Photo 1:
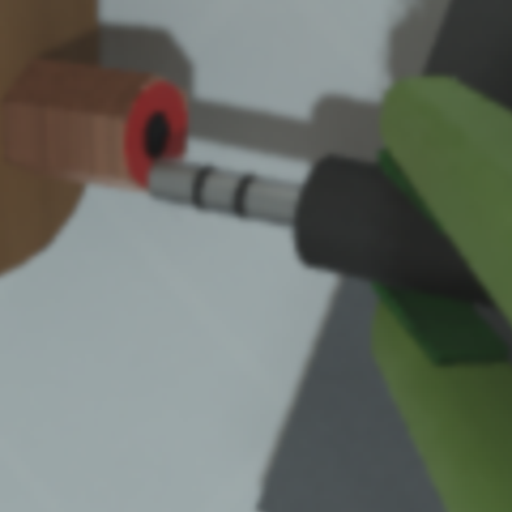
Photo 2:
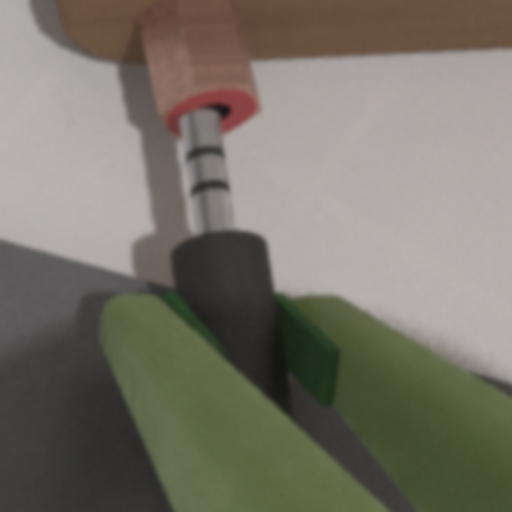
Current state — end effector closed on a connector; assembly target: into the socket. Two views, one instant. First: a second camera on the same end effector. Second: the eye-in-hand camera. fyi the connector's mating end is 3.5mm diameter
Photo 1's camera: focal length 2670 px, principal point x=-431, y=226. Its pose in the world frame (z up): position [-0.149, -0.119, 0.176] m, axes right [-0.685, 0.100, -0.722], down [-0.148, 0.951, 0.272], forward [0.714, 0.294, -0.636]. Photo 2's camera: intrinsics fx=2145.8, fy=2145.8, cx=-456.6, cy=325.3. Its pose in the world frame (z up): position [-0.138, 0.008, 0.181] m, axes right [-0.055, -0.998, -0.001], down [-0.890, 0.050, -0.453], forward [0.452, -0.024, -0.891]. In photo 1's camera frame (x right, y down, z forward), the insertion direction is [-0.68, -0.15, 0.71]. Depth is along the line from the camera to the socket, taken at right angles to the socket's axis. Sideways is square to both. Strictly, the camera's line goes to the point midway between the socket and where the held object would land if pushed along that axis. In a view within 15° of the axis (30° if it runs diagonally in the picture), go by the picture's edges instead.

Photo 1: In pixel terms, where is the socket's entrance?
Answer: x=156, y=135
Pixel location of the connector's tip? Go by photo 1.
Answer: x=155, y=177
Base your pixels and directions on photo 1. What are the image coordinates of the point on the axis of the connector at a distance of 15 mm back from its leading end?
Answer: x=334, y=214
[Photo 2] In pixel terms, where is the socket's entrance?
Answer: x=211, y=113
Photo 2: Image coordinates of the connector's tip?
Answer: x=198, y=114
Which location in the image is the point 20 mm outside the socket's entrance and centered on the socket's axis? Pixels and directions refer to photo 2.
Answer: x=254, y=302
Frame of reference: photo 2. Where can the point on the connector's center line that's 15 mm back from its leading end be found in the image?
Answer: x=220, y=260
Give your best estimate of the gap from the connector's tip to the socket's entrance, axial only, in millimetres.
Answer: 1.9
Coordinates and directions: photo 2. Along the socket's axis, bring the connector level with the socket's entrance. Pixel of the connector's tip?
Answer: x=194, y=97
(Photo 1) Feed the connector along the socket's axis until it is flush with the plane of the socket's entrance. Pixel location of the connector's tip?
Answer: x=134, y=174
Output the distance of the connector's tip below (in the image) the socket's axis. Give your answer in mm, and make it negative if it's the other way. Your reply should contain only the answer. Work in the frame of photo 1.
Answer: 3.2
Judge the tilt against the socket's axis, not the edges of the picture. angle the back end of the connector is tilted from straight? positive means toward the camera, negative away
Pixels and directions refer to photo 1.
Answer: -4°
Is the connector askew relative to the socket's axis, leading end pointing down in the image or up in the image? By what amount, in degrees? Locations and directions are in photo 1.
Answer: 2° up
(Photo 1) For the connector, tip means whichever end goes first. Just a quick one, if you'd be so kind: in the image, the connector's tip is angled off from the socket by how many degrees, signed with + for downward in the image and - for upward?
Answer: -2°
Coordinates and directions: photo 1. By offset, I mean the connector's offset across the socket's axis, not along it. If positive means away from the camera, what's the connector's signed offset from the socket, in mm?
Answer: -2.0 mm
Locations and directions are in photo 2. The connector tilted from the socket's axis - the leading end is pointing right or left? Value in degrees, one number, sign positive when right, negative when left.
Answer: 4
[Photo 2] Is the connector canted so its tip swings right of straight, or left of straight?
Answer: Right
